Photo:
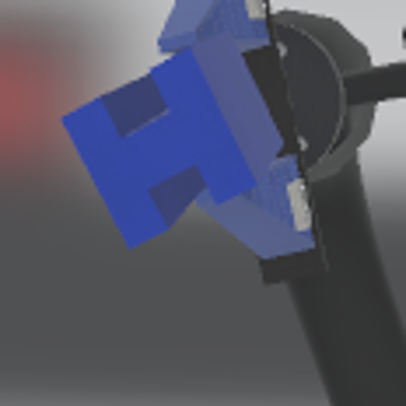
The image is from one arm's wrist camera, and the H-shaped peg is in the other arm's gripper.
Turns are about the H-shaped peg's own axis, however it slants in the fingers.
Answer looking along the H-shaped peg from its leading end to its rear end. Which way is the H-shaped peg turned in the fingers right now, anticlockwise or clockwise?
anticlockwise
